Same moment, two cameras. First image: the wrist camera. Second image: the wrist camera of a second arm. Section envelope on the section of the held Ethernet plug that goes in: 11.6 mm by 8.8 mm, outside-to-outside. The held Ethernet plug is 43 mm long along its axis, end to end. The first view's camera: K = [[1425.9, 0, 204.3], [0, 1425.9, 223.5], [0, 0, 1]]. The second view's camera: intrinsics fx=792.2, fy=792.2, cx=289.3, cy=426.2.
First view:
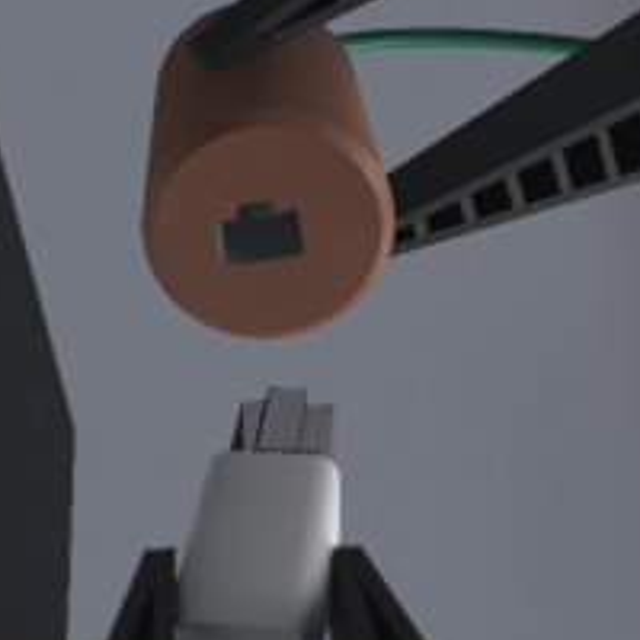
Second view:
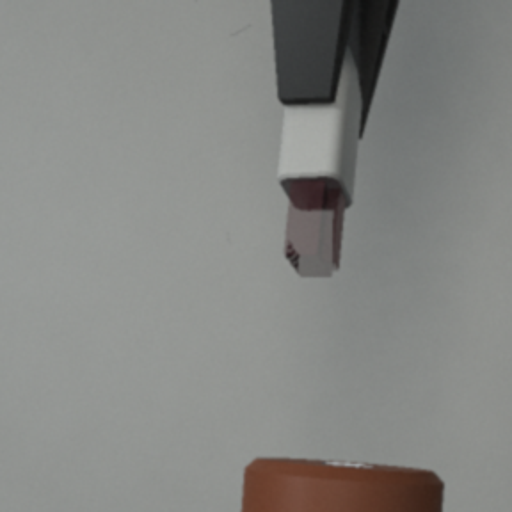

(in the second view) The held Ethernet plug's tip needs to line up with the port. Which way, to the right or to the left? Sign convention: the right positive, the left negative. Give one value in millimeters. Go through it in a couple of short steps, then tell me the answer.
Tip at [308, 267], port at [341, 463]
Gap along the axis ≈ 37.3 mm
Pushed straight in, it lands at [294, 460]
Its miss has a component of 47.7 px to the left
Scale that way ≈ 5.21 px/mm
Offset = 47.7 / 5.21 = 9.2 mm
=> 9.2
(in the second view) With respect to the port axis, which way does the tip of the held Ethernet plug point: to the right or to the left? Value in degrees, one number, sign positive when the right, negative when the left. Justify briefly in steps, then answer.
Tip at [308, 267]
30 mm back along its center line: [322, 124]
If it were straight, that would be at [319, 112]
The difference has a component of 3.5 px to the right
At about 5.1 px/mm, that's 3.5 / 5.1 = 0.7 mm
Its back end leans asin(0.7 / 30) = 1° that way, so its tip points to the left
=> -1
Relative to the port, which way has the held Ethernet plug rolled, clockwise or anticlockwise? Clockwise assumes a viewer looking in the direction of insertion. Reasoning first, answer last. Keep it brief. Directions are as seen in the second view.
Across its tip, its midline runs from [286, 267] to [330, 266]
Matched to the port, that would run from [285, 266] to [330, 268]
So it's rolled about 8° clockwise
=> Clockwise
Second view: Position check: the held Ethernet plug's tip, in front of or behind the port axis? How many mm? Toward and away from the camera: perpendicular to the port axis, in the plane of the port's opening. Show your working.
The second view: tip at [308, 267], port at [341, 463]
The first view: tip at [288, 424], port at [259, 238]
Let g be the gap along the axis, d the offset away from the second view's camera, and s the offset to the right in the second view
s ≈ -9.2 mm
In the second view it looks 37.3 mm out along the axis: 1.0 g + 0.03 d = 37.3
In the first view it looks 1.9 mm across the axis (right is positive): -0.97 d - 0.23 s = 1.9
Solving: g = 37.3 mm, d = 0.2 mm
=> 0.2 mm behind
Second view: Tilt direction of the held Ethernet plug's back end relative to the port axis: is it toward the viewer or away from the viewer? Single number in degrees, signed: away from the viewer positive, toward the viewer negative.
9
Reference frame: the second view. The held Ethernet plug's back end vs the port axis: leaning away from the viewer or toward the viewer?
Away
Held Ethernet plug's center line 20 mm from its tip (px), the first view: [269, 521]
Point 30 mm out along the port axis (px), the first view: [266, 335]
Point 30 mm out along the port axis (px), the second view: [352, 308]
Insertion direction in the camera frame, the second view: [-0.07, 1.00, -0.01]
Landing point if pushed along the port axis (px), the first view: [276, 291]
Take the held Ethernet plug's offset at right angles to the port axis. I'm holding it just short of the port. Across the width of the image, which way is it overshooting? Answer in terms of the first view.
To the right.
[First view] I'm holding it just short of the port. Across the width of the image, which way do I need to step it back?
To the left.
